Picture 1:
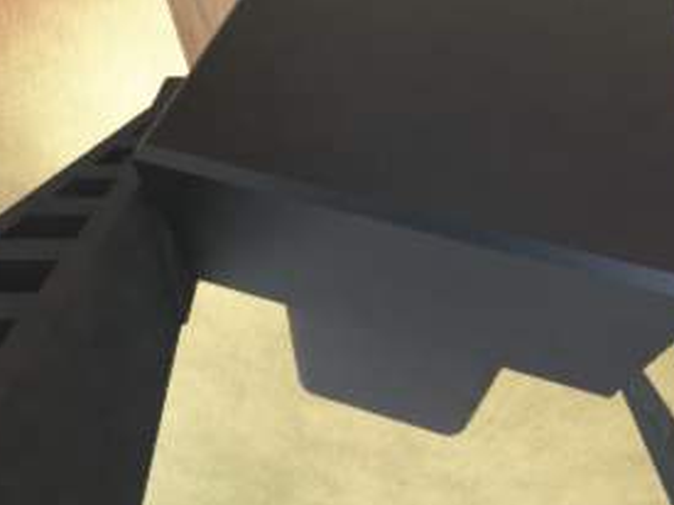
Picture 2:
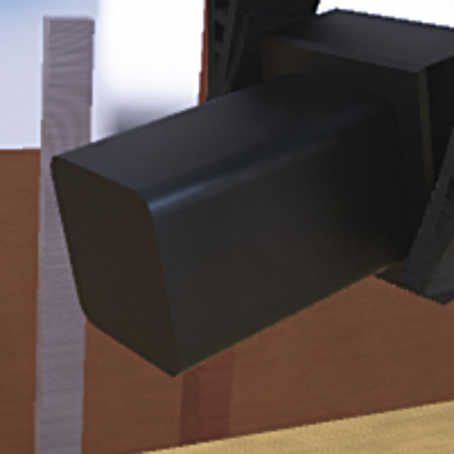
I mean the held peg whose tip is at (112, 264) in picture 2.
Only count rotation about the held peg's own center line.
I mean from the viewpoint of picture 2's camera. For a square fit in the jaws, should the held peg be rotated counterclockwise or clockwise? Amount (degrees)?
Clockwise, 17°
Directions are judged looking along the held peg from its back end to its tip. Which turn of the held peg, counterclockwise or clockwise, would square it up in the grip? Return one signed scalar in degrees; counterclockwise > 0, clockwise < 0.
17
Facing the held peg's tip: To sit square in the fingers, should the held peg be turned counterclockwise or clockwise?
Clockwise
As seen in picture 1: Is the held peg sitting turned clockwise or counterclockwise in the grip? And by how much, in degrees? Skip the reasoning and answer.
Clockwise, 17°
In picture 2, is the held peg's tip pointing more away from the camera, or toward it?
Toward
